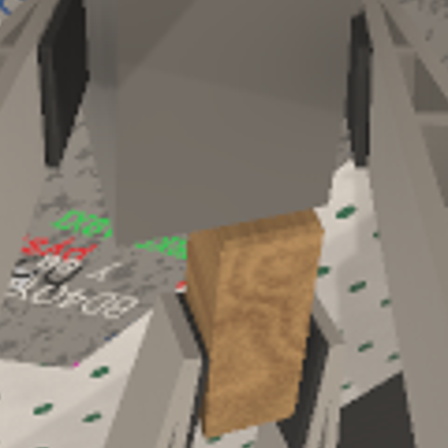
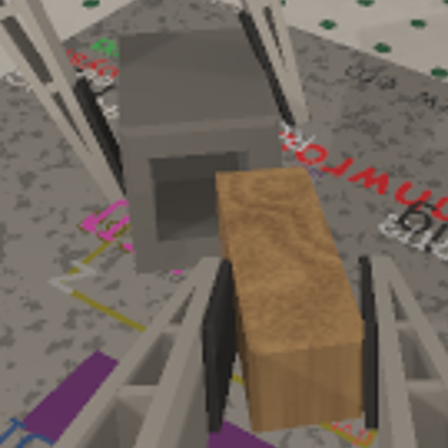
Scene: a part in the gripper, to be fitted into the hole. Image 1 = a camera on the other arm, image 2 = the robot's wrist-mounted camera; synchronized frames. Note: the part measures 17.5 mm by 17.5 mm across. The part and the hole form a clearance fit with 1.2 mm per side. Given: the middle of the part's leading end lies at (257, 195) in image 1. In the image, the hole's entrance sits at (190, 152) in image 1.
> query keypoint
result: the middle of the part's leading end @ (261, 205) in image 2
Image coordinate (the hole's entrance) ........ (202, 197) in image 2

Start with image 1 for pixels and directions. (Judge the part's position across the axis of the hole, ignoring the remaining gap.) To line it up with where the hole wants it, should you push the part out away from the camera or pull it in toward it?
Pull in
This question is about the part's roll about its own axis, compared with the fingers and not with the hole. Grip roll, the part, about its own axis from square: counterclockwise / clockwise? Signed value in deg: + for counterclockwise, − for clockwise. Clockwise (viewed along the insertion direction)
-1
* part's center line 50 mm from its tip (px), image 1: (236, 377)
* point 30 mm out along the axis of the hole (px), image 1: (182, 275)
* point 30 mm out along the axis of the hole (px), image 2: (214, 280)
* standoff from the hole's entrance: 10.0 mm
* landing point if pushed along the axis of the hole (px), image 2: (255, 181)
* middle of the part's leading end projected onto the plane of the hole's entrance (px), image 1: (261, 152)
